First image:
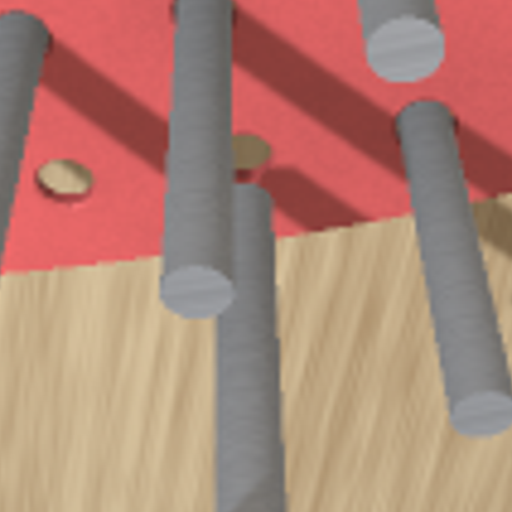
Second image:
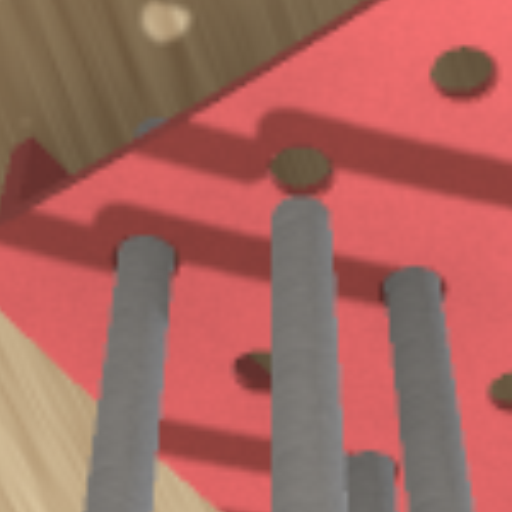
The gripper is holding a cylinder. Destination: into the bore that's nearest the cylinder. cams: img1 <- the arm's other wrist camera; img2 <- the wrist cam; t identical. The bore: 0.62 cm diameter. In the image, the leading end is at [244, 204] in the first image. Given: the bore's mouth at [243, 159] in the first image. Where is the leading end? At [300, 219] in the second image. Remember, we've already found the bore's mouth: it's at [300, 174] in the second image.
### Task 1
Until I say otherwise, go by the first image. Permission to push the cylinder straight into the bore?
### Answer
Yes. It's lined up and straight, so slide it straight in.

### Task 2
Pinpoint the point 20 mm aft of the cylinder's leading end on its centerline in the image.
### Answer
[247, 327]

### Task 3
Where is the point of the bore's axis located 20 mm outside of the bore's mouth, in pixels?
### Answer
[245, 273]

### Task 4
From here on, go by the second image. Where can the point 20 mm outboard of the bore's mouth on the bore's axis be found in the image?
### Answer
[303, 294]

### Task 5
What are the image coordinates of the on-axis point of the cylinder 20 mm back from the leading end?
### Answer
[304, 348]

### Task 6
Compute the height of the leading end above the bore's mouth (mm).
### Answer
8.1 mm

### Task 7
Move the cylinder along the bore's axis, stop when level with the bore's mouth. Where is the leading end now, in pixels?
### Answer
[299, 173]

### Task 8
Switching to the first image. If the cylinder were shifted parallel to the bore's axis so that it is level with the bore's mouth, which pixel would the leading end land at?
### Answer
[244, 160]

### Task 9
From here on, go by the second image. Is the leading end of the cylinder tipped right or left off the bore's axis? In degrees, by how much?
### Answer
0°

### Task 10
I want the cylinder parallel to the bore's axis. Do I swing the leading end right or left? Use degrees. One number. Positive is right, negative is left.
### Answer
0
